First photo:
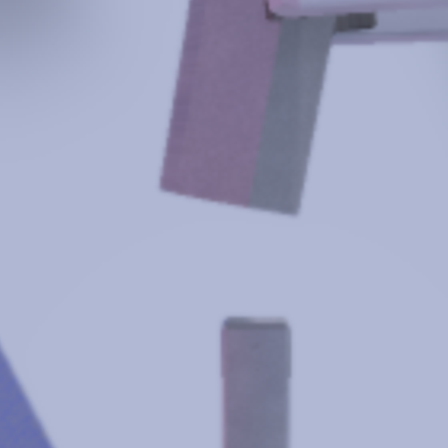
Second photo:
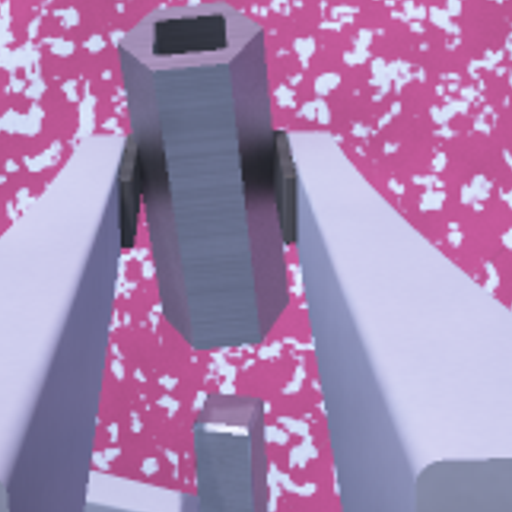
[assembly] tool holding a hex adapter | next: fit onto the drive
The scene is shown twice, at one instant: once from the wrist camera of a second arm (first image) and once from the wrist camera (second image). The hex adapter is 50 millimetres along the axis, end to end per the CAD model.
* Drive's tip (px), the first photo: x=255, y=319
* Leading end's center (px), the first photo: x=227, y=202
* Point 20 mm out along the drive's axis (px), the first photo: x=255, y=172
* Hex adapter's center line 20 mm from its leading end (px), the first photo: x=254, y=51
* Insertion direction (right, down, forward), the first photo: [0.00, 0.97, 0.23]
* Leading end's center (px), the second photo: x=226, y=310
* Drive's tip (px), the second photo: x=228, y=409
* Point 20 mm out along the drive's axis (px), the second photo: x=221, y=300
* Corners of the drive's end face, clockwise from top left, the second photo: x=211, y=392, x=258, y=397, x=246, y=428, x=197, y=422
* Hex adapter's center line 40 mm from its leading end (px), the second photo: x=197, y=95
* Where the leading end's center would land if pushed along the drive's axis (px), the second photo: x=231, y=394
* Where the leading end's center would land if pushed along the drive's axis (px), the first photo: x=228, y=320
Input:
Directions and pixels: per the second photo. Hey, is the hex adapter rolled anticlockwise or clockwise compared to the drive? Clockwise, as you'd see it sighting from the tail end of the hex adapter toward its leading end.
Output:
Anticlockwise
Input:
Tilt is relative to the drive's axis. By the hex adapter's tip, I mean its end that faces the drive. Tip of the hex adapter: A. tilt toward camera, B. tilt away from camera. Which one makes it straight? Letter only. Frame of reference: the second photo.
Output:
A
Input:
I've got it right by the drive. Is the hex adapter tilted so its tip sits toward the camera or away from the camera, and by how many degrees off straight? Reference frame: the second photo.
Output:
Tip away from the camera, 10°
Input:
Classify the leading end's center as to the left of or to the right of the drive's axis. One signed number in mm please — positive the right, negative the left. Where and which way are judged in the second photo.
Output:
+0.6
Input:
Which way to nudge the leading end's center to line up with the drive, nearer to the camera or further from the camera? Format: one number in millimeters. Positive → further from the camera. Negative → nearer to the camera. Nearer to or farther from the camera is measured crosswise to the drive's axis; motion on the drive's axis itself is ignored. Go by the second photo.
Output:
-3.8
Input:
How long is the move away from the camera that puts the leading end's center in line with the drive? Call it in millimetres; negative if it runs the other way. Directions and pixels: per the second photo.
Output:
-3.8
